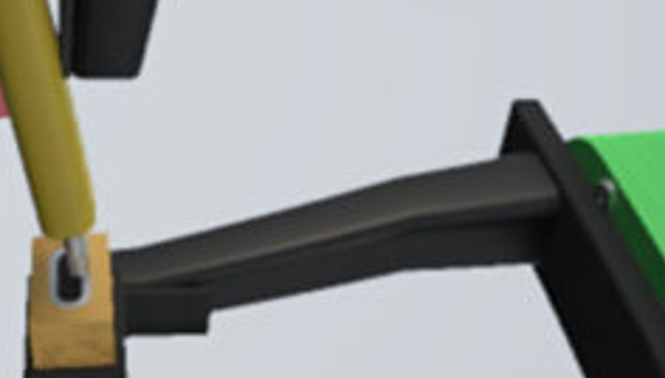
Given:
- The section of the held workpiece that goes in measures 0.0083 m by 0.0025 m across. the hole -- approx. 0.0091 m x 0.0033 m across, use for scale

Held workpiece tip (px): (79, 256)
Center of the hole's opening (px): (70, 276)
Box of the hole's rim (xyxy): [56, 251, 83, 303]
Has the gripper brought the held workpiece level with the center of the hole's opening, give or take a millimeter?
Yes
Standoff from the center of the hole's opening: 1 mm
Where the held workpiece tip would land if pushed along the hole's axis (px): (80, 261)
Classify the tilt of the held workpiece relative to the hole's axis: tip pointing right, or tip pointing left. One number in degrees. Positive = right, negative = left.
7
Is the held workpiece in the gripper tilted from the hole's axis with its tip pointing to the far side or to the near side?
Near side
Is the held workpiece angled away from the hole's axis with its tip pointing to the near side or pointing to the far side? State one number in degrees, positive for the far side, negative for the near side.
-6
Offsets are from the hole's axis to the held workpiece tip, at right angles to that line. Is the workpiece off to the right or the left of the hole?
It's off to the right.
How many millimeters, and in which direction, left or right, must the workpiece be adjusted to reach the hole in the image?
1 mm, left
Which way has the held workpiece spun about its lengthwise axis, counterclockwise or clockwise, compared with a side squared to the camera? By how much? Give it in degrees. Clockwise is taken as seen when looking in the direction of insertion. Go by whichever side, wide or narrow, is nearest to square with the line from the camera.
7° clockwise
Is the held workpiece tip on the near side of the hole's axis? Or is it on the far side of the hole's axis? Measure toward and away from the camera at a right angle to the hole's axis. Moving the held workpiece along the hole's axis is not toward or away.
Far side
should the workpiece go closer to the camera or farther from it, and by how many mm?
closer to the camera, 3 mm
